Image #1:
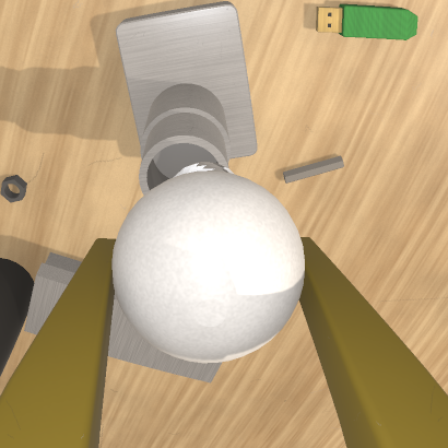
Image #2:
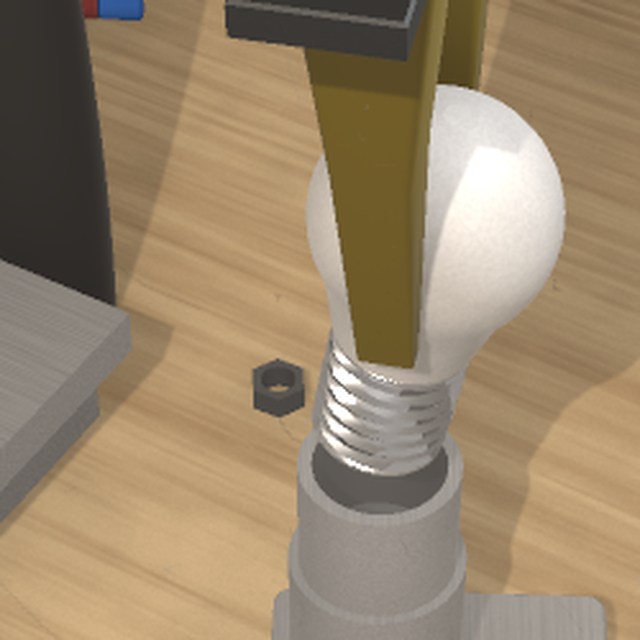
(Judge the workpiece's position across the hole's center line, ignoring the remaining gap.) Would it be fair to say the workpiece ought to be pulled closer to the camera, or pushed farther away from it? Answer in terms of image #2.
pushed
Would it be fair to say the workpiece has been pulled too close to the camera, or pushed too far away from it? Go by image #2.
pulled
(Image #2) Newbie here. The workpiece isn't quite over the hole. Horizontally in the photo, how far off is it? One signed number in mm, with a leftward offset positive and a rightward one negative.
+0.7 mm
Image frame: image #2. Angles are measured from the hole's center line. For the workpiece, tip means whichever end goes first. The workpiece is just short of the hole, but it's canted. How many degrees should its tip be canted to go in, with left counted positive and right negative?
-9°
